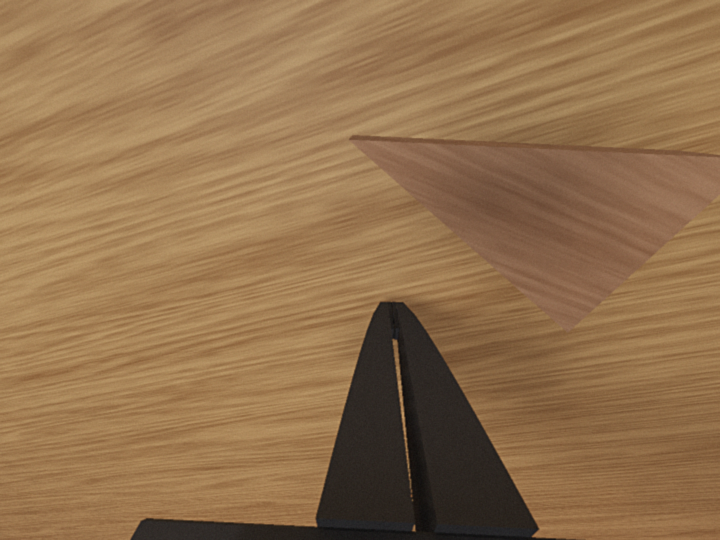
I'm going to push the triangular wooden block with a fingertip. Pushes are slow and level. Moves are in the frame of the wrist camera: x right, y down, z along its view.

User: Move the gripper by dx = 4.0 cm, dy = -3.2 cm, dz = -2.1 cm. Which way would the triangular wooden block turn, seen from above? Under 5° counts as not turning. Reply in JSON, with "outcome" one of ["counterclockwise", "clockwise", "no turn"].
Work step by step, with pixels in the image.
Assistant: The push goes from (391, 306) to (513, 222).
In the image, it goes mostly right.
The center of mass is at (539, 216). Projected to the push's height, it's at (532, 212).
The push's line passes through the center of mass.
Pushing right, through the center of mass, slides it with almost no turn.
Answer: {"outcome": "no turn"}

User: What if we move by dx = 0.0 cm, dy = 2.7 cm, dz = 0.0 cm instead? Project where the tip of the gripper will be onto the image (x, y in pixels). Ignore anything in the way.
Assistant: (391, 369)
